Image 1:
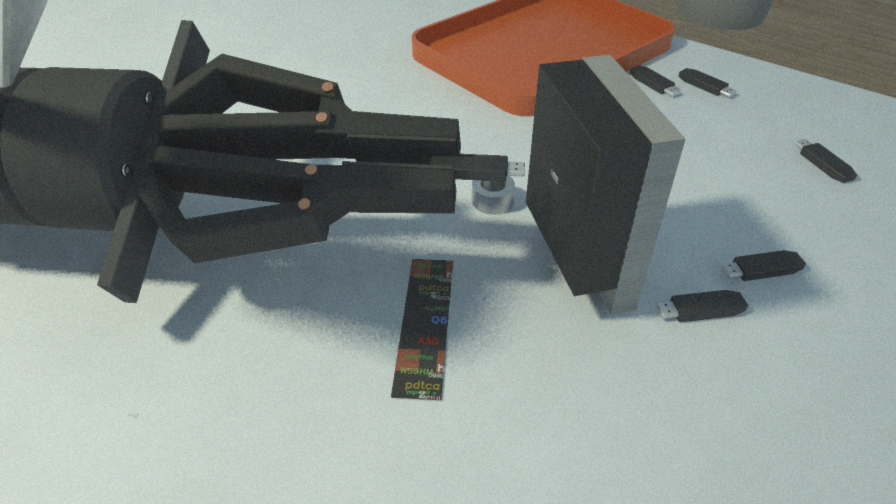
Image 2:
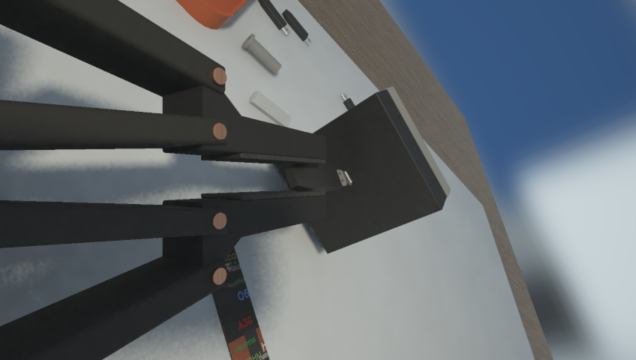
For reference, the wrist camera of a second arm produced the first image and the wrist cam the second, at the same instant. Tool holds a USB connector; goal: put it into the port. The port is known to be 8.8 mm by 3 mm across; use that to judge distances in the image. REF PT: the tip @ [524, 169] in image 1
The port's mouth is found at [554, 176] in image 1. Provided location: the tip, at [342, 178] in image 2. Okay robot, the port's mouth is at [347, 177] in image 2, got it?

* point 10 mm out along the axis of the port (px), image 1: [531, 179]
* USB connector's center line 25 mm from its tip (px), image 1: [462, 166]
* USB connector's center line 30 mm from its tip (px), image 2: [303, 177]
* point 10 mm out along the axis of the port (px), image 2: [340, 183]
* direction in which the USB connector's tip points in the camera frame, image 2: [0.60, 0.00, 0.80]
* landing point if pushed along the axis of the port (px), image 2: [351, 170]
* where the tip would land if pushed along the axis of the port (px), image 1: [553, 165]
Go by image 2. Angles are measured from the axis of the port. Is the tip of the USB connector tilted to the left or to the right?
The tip is tilted to the right.
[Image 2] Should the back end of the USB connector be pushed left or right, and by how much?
Right, 12°
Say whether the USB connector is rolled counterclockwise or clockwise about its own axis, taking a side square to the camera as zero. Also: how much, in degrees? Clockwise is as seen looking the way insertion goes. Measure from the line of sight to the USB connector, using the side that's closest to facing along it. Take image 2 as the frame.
counterclockwise, 25 degrees
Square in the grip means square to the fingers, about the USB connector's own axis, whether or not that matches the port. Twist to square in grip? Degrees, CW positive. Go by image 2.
+24°
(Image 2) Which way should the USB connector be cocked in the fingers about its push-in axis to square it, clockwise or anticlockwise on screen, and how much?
clockwise, 24°
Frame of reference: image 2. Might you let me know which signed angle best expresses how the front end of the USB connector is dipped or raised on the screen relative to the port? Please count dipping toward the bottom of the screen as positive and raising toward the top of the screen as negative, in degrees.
+15°
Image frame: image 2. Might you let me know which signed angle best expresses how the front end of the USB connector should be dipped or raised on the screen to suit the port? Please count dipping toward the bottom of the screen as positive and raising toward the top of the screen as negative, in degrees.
-15°
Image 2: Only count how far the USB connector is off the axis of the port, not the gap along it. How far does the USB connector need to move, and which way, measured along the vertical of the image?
4.0 mm toward the bottom
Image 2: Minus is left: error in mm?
2.2 mm
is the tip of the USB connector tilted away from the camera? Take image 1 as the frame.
no
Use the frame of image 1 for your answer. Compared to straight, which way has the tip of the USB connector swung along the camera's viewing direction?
Toward the camera
